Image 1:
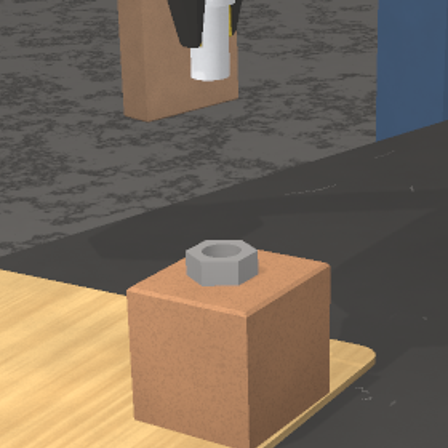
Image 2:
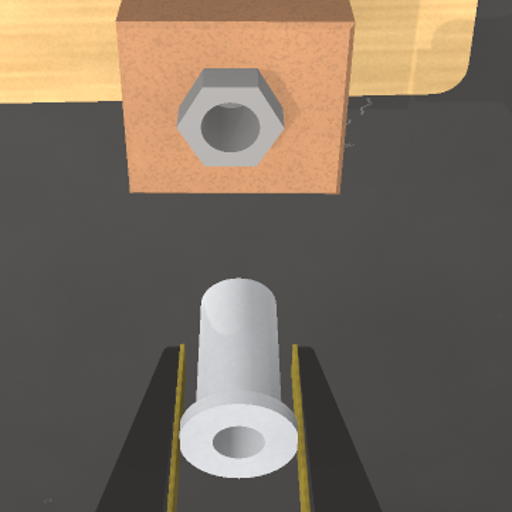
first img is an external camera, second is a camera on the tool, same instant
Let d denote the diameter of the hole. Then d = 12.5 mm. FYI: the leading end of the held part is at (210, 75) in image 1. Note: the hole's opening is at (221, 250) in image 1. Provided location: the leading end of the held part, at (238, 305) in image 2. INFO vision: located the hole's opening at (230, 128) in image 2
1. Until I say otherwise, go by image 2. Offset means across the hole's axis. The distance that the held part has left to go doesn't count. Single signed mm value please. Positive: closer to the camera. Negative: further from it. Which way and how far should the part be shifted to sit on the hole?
-3.3

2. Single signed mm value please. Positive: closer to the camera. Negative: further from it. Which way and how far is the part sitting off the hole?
3.3

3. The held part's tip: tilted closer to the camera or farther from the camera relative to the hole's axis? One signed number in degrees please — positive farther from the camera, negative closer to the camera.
-1

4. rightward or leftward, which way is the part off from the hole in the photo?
rightward

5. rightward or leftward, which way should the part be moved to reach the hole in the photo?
leftward
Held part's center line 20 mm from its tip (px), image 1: (209, 8)
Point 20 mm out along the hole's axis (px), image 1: (219, 189)
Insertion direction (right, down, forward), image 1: [0.05, 0.90, 0.43]
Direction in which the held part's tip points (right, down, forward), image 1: [0.04, 0.90, 0.43]
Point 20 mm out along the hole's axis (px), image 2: (229, 185)
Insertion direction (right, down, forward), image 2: [0.00, -0.54, 0.84]
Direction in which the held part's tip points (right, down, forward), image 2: [0.00, -0.56, 0.83]
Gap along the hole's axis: 54.4 mm
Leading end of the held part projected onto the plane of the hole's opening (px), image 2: (238, 114)
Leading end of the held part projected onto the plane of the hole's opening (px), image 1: (215, 247)

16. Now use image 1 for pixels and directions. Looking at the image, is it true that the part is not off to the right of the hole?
Yes

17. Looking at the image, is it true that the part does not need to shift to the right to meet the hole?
No
